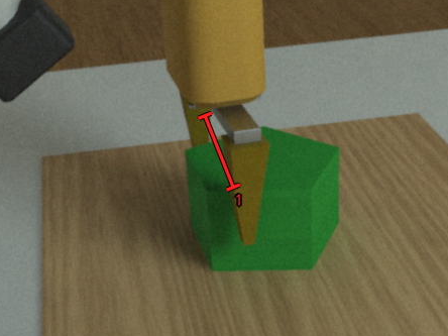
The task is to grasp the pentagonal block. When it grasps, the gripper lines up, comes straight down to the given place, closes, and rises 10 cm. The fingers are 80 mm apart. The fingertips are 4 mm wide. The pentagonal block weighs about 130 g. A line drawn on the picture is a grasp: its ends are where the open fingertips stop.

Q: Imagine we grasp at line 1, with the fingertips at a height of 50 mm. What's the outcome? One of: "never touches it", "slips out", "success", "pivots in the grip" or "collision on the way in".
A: never touches it
